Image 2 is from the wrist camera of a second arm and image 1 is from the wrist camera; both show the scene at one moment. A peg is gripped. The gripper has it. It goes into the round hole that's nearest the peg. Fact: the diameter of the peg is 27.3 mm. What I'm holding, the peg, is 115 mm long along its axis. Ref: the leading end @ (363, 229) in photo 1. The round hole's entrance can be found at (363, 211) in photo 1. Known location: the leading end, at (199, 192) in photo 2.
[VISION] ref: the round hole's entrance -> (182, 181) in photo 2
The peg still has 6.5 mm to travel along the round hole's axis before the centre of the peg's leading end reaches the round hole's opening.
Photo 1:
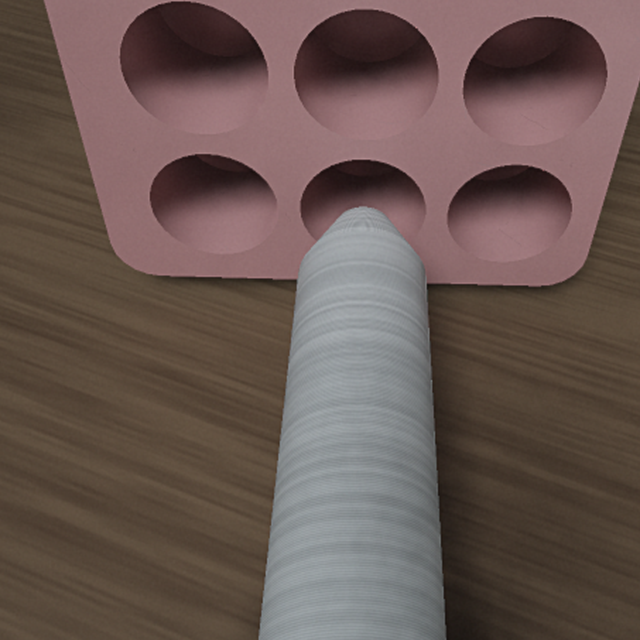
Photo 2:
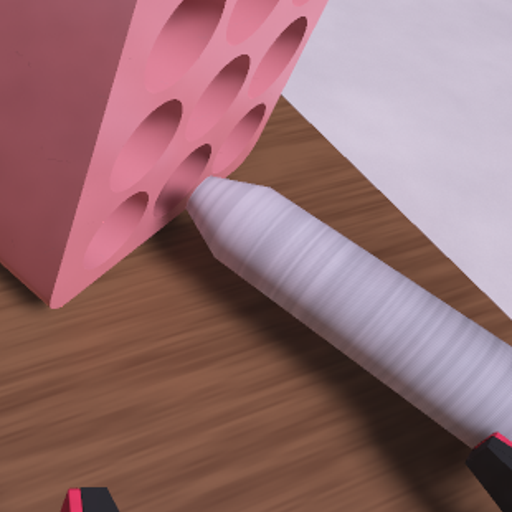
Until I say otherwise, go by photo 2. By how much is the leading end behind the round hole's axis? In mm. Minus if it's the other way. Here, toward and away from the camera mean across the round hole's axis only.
0.2
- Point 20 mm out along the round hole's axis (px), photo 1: (361, 270)
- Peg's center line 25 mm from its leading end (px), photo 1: (361, 308)
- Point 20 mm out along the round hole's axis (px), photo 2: (234, 217)
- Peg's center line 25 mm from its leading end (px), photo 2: (266, 240)
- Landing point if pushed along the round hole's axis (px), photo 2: (182, 181)
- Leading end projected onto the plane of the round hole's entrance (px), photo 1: (364, 211)
